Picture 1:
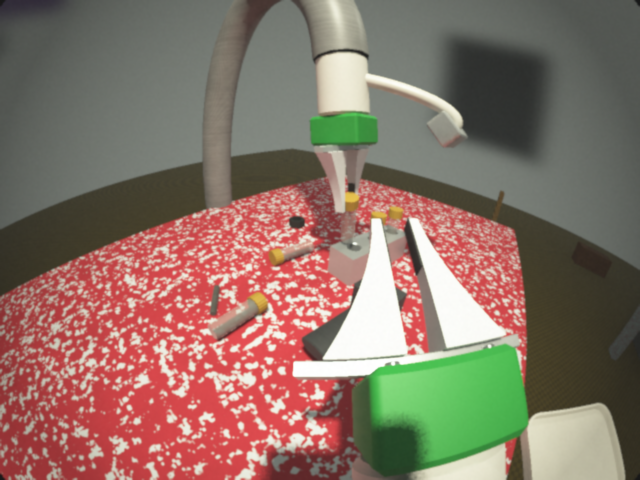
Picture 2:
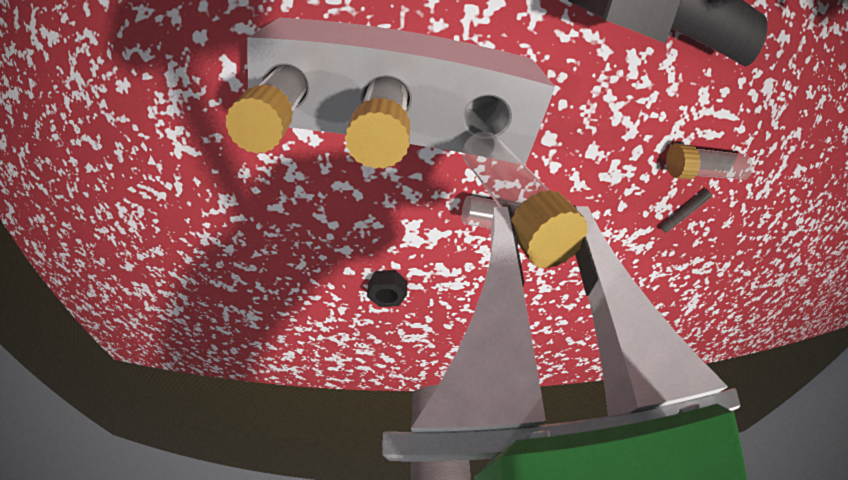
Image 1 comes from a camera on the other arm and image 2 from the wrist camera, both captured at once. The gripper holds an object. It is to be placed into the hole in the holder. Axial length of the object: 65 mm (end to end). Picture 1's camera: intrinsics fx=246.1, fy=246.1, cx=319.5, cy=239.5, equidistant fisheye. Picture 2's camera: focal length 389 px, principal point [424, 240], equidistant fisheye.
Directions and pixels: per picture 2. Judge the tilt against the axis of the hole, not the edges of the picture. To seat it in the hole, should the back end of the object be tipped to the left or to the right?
left
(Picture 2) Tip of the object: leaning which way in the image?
Left
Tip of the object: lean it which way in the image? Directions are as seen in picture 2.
Right
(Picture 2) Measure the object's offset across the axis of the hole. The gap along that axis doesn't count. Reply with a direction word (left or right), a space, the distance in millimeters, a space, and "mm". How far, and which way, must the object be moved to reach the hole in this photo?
right 6 mm
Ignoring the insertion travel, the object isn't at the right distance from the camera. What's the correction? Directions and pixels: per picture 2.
Bring it closer to the camera.
